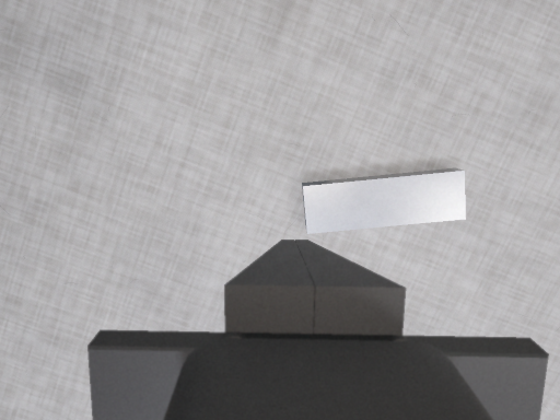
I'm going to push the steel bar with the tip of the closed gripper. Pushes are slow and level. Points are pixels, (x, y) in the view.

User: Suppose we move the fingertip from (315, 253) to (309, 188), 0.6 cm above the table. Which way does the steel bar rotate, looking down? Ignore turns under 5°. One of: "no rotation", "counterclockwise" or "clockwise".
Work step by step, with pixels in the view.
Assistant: In the view, it goes mostly up.
The center of mass is at (382, 200).
The push's line passes left of the center of mass.
Pushing up, left of the center of mass, turns it clockwise.
Answer: clockwise
